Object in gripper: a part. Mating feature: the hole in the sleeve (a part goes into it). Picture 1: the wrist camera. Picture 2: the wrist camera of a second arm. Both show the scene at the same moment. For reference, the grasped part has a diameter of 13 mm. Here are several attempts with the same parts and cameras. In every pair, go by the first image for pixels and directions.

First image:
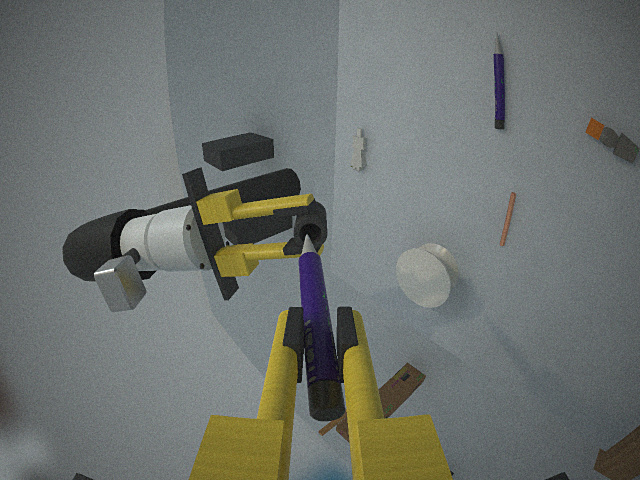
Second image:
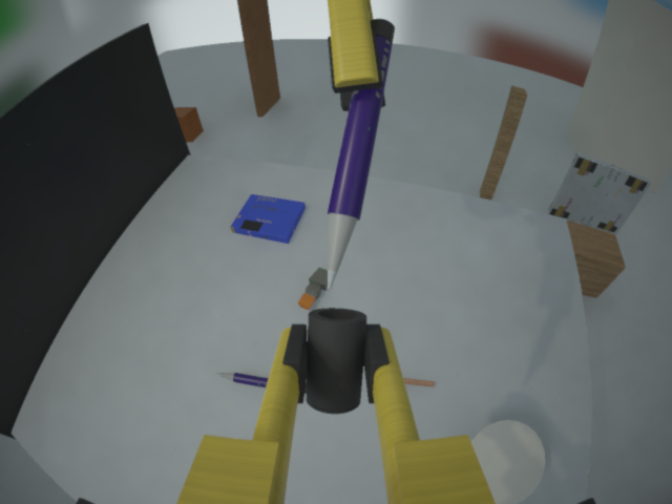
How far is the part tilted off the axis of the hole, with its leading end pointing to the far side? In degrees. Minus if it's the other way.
-7

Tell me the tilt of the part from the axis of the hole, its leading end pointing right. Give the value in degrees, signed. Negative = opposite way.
-6
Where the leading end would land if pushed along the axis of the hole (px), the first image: x=307, y=229
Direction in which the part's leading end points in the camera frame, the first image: [-0.09, -0.53, 0.84]

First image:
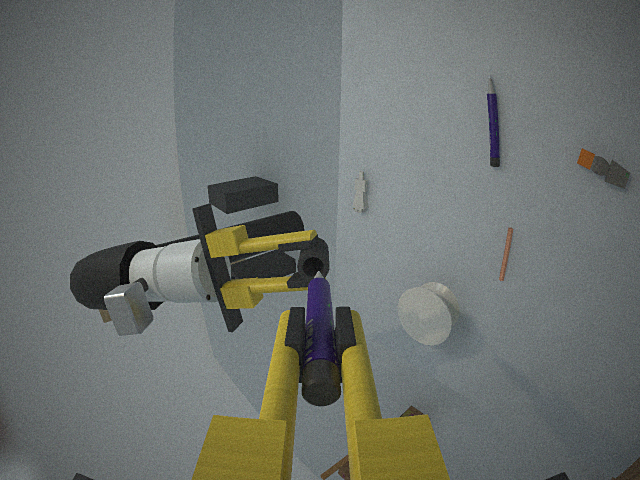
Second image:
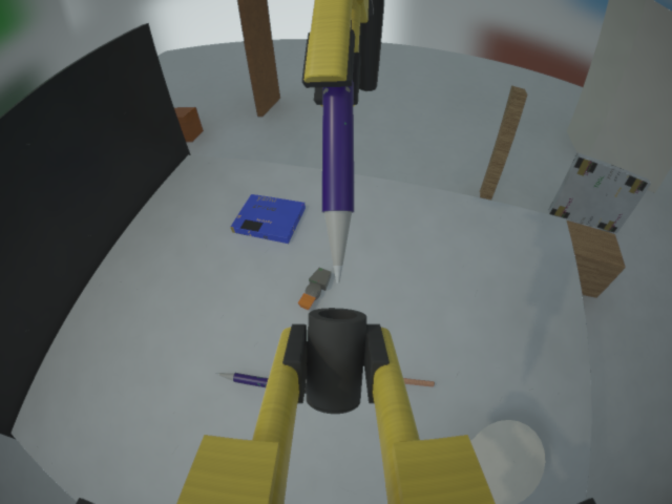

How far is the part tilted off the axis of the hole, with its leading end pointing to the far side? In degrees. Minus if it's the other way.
3

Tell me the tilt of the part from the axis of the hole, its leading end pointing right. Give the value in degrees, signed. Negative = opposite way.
-1
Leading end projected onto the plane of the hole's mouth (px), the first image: x=319, y=265
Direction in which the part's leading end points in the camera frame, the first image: [-0.01, -0.23, 0.97]
